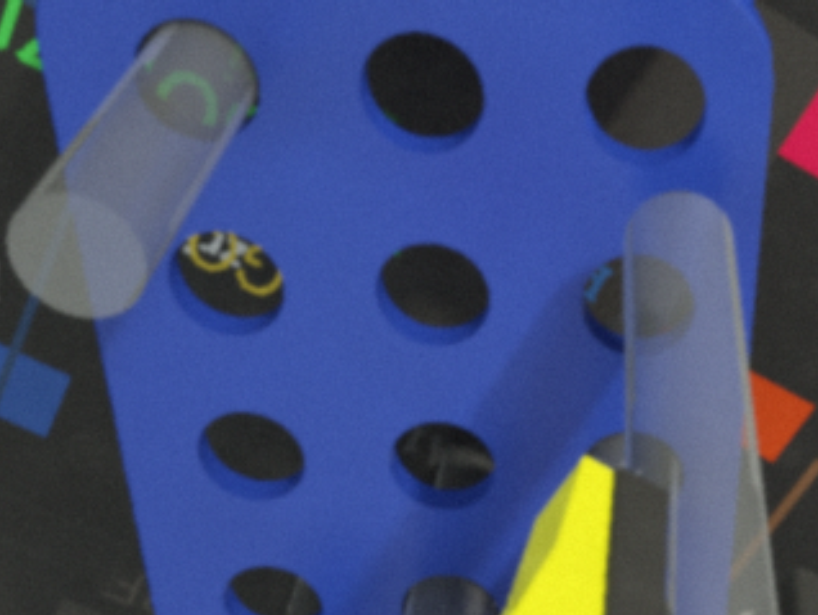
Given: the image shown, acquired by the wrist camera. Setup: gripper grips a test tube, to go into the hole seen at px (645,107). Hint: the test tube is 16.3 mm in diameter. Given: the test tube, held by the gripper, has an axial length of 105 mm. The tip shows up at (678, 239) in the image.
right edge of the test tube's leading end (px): (726, 241)
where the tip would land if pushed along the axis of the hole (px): (679, 204)
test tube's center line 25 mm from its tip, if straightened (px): (676, 319)
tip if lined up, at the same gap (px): (642, 138)

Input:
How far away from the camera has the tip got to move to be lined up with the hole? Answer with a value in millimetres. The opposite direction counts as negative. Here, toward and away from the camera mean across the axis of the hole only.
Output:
-15.2

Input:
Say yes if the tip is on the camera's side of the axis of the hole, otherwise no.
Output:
no

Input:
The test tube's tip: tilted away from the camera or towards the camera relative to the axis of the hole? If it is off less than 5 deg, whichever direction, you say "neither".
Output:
neither

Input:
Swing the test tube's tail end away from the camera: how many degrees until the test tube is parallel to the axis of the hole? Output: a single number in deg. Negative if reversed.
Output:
-1

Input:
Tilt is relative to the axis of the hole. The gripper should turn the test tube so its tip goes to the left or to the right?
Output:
So the tip goes to the right.
